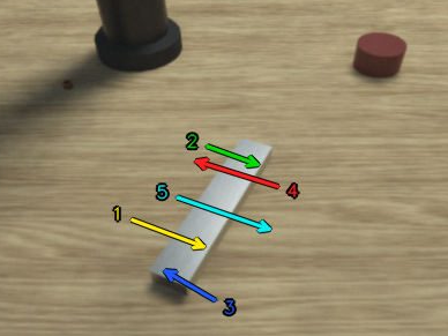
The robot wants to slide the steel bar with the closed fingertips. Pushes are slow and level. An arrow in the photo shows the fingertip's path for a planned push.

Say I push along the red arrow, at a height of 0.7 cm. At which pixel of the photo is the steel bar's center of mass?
[218, 207]

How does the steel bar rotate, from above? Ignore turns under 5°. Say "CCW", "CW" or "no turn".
CCW
